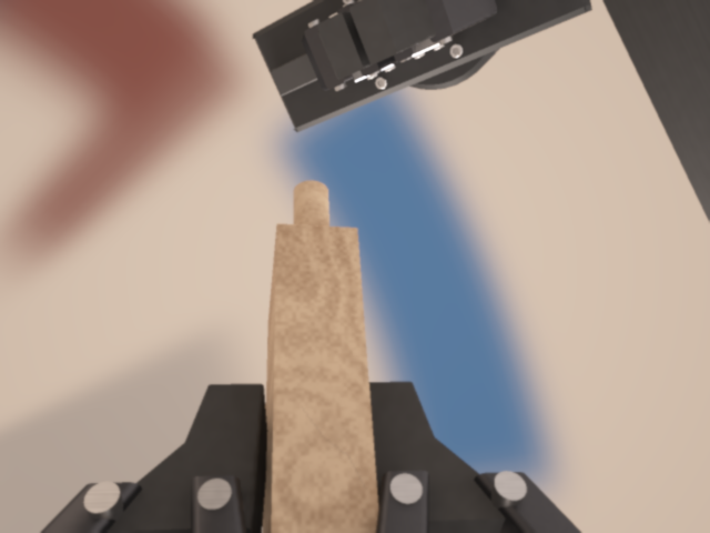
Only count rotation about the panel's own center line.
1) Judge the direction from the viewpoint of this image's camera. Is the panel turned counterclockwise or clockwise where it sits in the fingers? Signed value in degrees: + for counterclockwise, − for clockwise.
-6

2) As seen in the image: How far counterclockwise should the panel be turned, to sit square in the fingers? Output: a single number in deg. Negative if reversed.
+6
